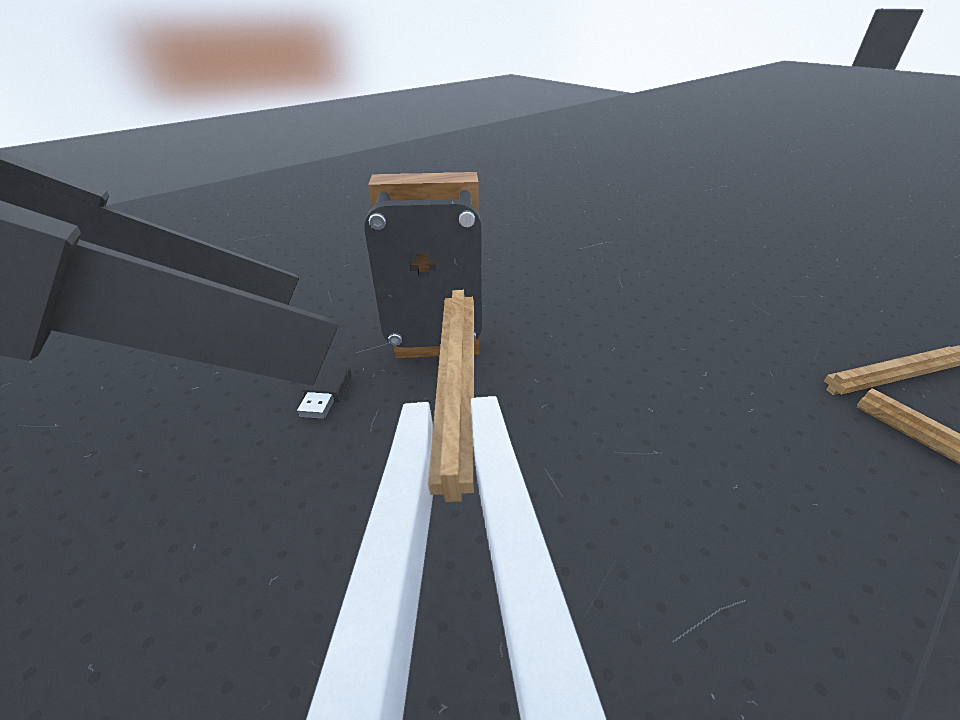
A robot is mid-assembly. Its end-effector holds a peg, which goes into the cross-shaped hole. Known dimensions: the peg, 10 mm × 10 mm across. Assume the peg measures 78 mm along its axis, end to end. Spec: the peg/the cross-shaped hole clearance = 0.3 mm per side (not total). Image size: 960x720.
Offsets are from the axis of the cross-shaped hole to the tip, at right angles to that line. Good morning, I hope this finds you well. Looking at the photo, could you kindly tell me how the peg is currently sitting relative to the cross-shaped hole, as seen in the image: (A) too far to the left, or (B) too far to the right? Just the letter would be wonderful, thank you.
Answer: B
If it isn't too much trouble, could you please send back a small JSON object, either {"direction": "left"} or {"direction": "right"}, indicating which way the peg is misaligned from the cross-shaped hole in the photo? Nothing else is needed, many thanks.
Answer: {"direction": "right"}
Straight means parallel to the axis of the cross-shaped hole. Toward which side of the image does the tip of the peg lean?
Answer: Right
